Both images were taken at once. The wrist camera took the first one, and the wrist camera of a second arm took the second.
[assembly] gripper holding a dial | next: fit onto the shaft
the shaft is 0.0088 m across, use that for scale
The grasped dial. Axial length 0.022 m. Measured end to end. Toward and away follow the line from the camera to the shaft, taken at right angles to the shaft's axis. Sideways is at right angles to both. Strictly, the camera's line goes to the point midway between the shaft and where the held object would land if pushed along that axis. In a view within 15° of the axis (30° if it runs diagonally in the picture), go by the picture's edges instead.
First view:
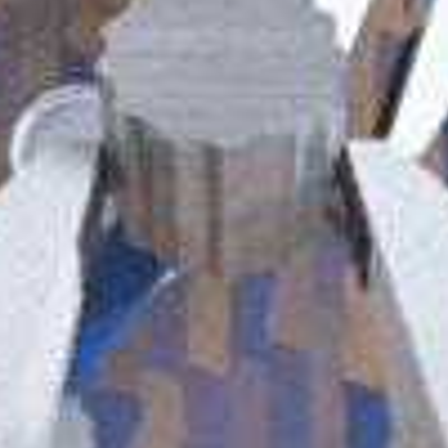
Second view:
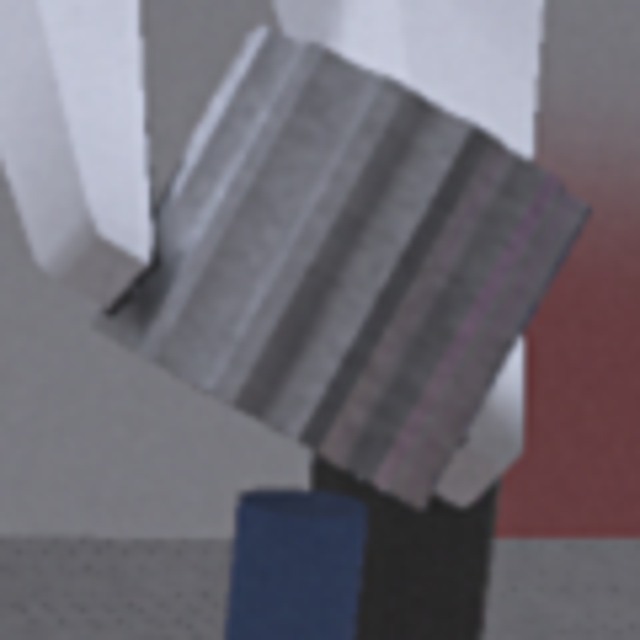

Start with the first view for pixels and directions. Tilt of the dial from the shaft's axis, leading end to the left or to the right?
Right
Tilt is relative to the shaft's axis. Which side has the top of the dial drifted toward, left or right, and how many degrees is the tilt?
Left, 23°
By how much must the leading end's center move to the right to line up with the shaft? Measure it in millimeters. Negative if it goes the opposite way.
-3.5
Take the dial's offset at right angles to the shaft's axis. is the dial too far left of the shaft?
no
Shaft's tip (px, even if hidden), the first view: x=171, y=205
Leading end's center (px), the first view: x=223, y=188
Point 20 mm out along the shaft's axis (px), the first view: x=249, y=101
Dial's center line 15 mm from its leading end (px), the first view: x=223, y=98
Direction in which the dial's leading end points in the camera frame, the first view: [0.00, 0.66, 0.75]
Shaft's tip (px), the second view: x=302, y=502
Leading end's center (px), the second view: x=256, y=419
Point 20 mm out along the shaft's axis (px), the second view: x=332, y=203
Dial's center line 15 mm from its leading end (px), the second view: x=368, y=217
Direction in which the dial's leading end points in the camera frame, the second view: [-0.48, 0.87, 0.14]
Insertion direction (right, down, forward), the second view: [-0.07, 0.95, 0.30]
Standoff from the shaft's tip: 5.7 mm
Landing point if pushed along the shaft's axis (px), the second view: x=248, y=502
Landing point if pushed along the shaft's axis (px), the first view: x=201, y=215
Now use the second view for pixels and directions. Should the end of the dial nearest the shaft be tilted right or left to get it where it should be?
right
